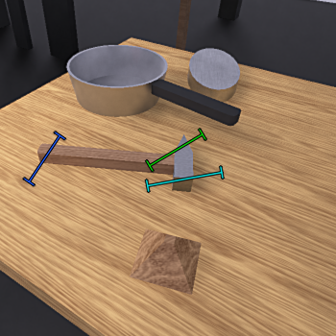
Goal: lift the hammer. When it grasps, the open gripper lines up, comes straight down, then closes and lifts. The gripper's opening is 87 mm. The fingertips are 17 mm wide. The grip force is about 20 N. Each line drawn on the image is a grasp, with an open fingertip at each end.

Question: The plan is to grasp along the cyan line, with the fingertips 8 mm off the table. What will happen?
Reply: It's held firmly, and lifts cleanly.
